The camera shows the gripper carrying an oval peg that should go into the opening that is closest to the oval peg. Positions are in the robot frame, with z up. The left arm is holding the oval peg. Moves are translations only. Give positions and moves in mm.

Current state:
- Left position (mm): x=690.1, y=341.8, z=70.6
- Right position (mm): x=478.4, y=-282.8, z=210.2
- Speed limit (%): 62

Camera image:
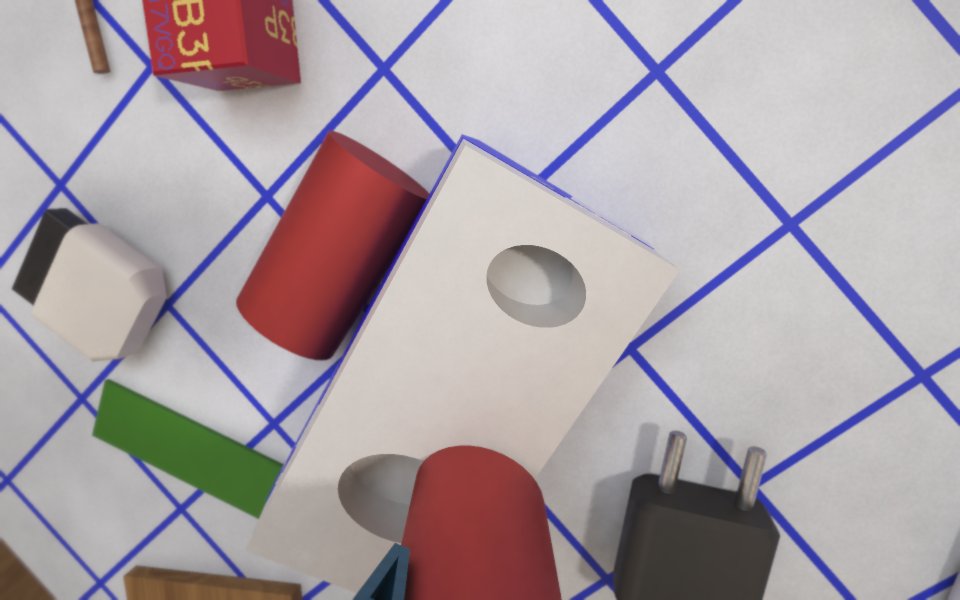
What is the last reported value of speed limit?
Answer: 62%
